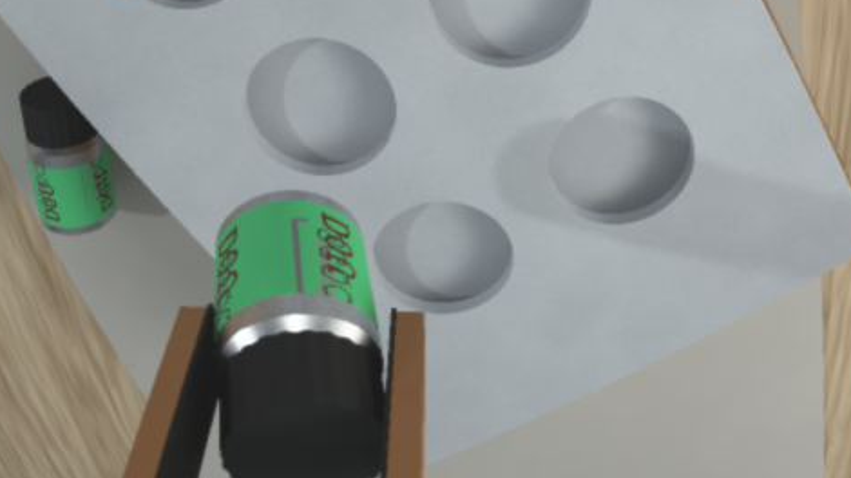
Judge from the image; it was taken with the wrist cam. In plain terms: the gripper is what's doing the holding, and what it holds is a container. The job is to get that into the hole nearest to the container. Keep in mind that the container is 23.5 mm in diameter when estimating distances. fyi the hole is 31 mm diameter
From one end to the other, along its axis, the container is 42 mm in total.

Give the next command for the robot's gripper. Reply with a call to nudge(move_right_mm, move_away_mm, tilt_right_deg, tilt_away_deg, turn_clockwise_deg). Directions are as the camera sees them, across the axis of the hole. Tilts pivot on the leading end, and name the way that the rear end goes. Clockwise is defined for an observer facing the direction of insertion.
nudge(-0.3, -0.9, -12, -3, 0)

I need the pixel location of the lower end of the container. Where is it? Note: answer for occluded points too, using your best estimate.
(288, 239)

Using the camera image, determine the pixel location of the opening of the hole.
(319, 109)

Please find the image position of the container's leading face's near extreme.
(301, 192)

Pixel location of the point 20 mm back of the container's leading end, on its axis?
(296, 331)

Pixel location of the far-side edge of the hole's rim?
(303, 173)

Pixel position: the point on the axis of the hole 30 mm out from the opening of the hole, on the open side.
(298, 191)

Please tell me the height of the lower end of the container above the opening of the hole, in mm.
42.8

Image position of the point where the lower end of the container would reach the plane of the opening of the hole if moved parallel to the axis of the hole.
(319, 113)

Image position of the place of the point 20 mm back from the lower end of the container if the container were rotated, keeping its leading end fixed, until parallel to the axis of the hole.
(269, 321)
